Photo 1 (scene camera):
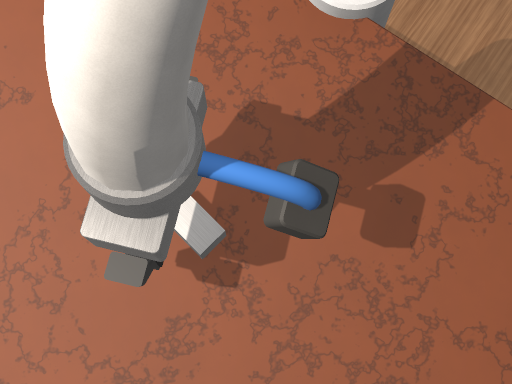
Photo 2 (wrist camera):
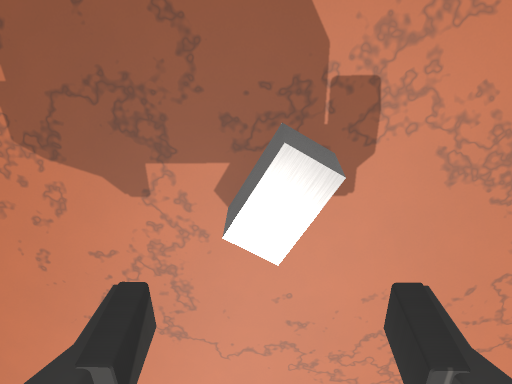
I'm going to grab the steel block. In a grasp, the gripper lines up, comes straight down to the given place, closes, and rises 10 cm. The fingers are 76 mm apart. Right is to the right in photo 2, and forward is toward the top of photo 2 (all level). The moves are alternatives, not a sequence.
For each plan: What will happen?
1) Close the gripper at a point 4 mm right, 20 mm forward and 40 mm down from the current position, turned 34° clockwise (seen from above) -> It's held firmly, and lifts cleanly.
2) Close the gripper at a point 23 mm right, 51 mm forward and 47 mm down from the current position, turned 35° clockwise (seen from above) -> The fingers miss it, and close on air.
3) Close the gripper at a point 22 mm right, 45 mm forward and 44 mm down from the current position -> It slips out as the fingers close.
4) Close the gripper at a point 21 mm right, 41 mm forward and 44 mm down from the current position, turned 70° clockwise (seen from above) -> It slips out as the fingers close.
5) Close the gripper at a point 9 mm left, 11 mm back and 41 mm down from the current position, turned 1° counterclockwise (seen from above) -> It slips out as the fingers close.
